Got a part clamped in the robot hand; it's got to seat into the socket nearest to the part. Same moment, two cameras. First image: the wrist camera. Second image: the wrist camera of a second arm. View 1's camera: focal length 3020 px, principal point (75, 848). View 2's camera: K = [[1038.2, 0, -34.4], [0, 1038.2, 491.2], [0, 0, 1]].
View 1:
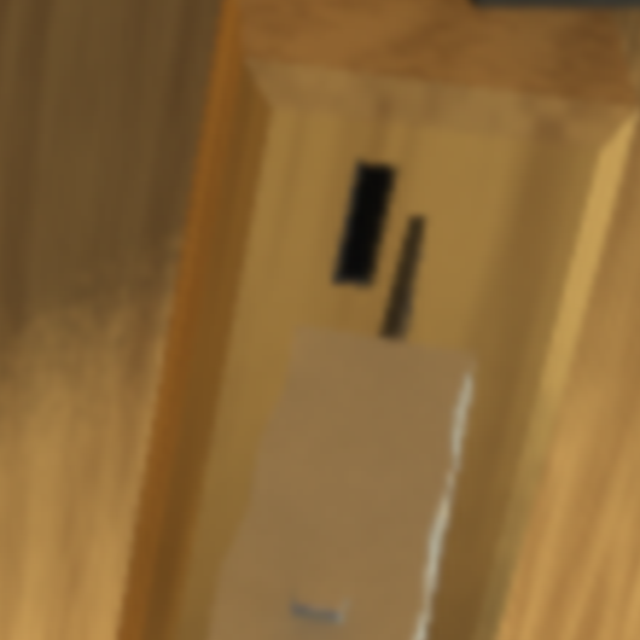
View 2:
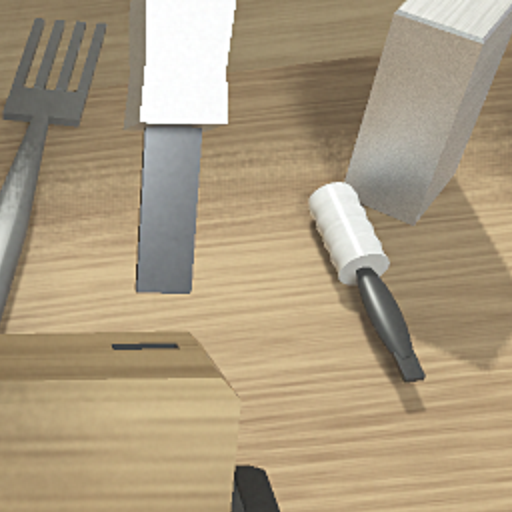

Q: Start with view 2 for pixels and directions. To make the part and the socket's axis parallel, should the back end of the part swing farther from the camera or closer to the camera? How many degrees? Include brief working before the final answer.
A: If it were straight, the part would be seen about 76° from end-on
It's seen about 87° from end-on
Its back end leans 87 - 76 = 11° farther from the camera, so its tip points closer to the camera
=> 11° closer
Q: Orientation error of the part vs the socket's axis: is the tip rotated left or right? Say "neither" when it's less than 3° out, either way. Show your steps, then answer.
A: Tip at (163, 293)
20 mm back along its center line: (175, 86)
If it were straight, that would be at (176, 84)
The difference has a component of 0.1 px left
At about 10.55 px/mm, that's 0.1 / 10.55 = 0.0 mm
Its back end leans asin(0.0 / 20) = 0° that way
=> neither
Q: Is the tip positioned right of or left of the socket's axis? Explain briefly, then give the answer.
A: Tip at (163, 293), socket at (145, 346)
Gap along the axis ≈ 6.1 mm
Pushed straight in, it lands at (159, 350)
Its miss has a component of 14.7 px right
Scale that way ≈ 9.58 px/mm
Offset = 14.7 / 9.58 = 1.5 mm
=> right
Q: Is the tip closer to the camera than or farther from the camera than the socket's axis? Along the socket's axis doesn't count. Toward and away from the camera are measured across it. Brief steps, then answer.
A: View 2: tip at (163, 293), socket at (145, 346)
View 1: tip at (410, 266), socket at (364, 225)
Let g be the gap along the axis, d the offset away from view 2's camera, and s the offset to the right in view 2
s ≈ 1.5 mm
In view 2 it looks 5.5 mm out along the axis: 0.96 g + 0.28 d = 5.5
In view 1 it looks 2.0 mm across the axis (right is positive): -0.89 d + 0.45 s = 2.0
Solving: g = 6.2 mm, d = -1.5 mm
=> closer
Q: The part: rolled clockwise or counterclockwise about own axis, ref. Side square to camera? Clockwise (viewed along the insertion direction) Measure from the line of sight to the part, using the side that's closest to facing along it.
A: counterclockwise
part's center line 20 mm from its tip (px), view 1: (362, 463)
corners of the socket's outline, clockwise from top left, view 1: (360, 165), (393, 170), (368, 283), (336, 279)
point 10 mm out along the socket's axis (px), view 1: (376, 325)
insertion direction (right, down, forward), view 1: [0.02, -0.64, 0.77]
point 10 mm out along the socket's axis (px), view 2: (150, 252)
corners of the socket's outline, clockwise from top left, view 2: (113, 344), (174, 343), (176, 348), (115, 349)
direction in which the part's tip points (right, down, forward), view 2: [-0.02, 0.97, 0.24]
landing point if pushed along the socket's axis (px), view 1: (402, 207)
